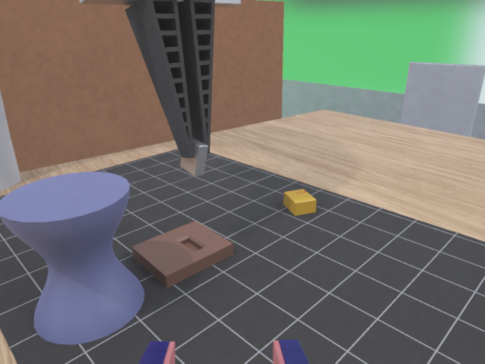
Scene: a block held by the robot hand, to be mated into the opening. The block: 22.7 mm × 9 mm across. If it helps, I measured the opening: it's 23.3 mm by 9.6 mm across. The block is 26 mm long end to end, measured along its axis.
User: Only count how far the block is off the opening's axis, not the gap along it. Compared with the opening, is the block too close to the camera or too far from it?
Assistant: Too far
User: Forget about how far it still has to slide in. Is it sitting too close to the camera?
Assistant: No
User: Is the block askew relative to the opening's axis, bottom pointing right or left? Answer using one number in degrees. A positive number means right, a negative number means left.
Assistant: -11
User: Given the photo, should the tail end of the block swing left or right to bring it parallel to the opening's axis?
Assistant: Left
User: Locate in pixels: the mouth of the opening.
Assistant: [191, 243]
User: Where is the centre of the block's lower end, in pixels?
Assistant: [191, 171]
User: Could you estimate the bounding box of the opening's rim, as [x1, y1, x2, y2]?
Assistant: [179, 236, 203, 250]
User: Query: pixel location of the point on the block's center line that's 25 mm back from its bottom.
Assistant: [195, 142]
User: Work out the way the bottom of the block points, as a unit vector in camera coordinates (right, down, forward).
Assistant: [-0.17, 0.92, 0.36]
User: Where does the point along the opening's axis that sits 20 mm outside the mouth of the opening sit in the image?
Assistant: [189, 223]
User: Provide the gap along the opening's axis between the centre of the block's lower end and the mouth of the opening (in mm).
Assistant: 64.9 mm
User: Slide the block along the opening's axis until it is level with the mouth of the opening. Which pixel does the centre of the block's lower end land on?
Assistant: [196, 238]
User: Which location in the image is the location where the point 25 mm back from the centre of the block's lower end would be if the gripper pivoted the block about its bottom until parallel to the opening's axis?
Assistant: [189, 142]
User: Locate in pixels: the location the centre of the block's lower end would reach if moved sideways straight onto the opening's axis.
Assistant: [185, 174]
